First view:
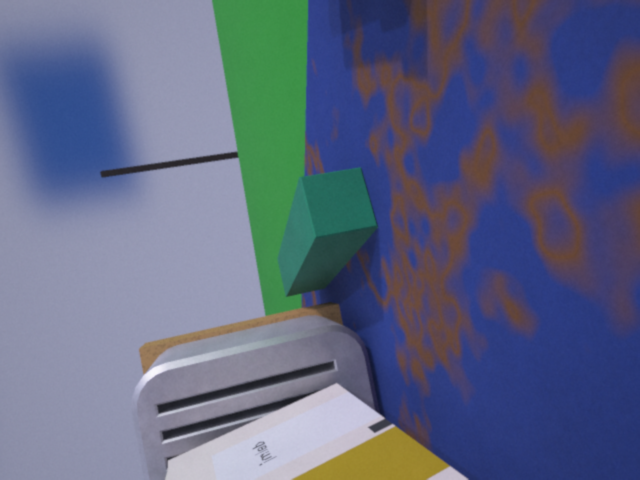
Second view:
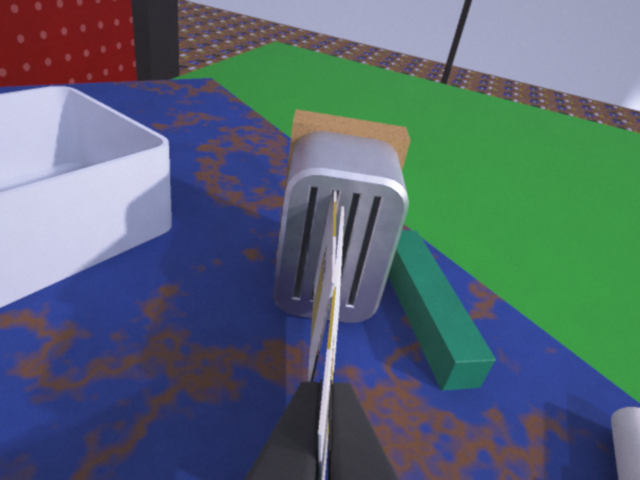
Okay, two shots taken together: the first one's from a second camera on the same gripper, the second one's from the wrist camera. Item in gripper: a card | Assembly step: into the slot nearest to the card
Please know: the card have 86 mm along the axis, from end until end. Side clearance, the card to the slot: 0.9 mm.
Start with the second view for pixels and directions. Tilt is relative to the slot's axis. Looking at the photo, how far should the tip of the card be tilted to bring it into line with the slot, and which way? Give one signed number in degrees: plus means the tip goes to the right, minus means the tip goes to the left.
-4°
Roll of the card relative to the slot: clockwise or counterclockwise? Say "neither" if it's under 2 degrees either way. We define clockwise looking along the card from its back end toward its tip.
Counterclockwise
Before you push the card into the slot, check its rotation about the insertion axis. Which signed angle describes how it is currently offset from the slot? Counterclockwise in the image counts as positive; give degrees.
+8°
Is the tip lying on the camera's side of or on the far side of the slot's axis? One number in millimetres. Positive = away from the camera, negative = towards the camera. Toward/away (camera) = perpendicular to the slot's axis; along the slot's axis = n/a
0.1
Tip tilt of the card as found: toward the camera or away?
As found, the tip is tilted 5° toward the camera.
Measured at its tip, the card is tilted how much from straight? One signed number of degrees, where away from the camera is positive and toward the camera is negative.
-5°
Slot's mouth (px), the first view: x=254, y=412
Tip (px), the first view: x=257, y=420
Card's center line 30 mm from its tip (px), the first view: x=280, y=461
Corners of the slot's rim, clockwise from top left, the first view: x=161, y=432, x=338, y=385, x=340, y=393, x=163, y=441
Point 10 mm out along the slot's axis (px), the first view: x=256, y=422
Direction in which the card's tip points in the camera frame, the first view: [-0.31, 0.04, 0.95]
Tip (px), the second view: x=340, y=260
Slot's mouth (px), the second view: x=343, y=253
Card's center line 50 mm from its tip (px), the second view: x=330, y=367
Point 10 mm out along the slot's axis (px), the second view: x=343, y=268
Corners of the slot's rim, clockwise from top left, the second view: x=353, y=193, x=360, y=194, x=335, y=304, x=329, y=303
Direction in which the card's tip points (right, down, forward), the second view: [0.10, -0.64, 0.76]
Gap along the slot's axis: 4.7 mm
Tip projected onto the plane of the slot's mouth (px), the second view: x=340, y=253
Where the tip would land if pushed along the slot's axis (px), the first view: x=256, y=416
